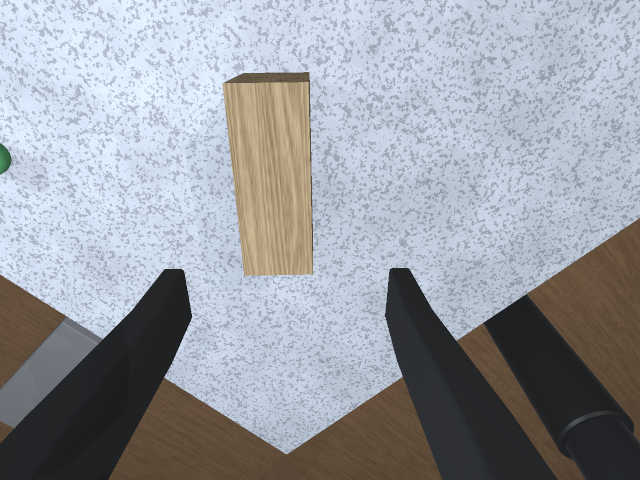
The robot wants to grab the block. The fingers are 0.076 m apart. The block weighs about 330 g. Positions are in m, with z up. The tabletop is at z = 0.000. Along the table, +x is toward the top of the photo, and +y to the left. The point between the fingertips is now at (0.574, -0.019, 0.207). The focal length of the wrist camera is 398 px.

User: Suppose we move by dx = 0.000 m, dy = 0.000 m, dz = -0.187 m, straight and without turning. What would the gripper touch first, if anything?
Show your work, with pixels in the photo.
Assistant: Path of the gripper's tip: (288, 294) to (301, 160)
Height above the table: 0.207 m to 0.020 m
After 0.129 m, a finger hits the block at (243, 199).
Answer: The block
